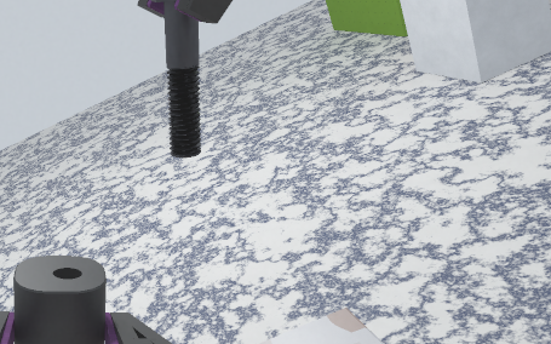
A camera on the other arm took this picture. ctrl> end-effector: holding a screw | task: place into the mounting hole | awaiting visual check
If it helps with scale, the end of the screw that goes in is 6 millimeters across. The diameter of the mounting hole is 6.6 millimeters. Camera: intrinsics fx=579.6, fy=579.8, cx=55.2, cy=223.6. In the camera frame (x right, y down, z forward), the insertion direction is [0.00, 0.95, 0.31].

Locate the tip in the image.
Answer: [185, 153]

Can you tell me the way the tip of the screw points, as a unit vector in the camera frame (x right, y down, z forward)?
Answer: [0.12, 0.91, 0.40]

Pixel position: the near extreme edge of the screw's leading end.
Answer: [186, 158]

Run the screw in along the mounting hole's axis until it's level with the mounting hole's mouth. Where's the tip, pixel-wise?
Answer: [175, 294]

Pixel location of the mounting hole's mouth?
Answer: [67, 273]

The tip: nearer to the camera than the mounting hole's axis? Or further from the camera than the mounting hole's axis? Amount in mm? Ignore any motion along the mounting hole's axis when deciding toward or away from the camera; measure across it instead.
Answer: Nearer, 8 mm

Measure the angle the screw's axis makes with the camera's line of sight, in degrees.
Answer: 72°

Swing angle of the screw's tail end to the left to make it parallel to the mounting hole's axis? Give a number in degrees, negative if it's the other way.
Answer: -6

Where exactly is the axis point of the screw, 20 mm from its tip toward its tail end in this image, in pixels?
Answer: [182, 45]

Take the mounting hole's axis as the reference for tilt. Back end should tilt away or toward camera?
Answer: away

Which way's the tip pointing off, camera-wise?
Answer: Away from the camera.

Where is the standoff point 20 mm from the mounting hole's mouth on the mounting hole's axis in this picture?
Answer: [68, 187]
